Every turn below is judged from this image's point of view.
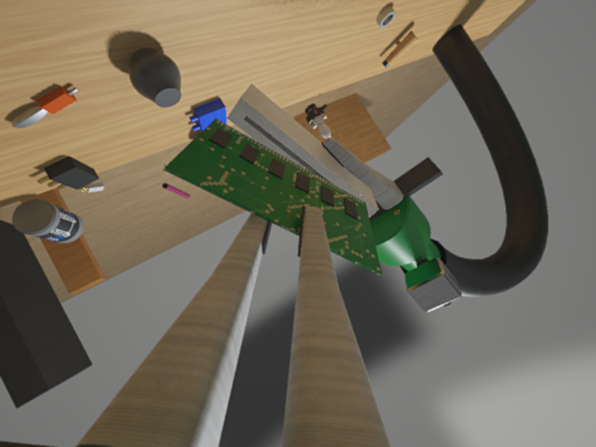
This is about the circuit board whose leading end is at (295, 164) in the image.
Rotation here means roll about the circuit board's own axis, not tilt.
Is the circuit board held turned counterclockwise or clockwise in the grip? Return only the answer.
clockwise
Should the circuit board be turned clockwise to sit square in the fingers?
no
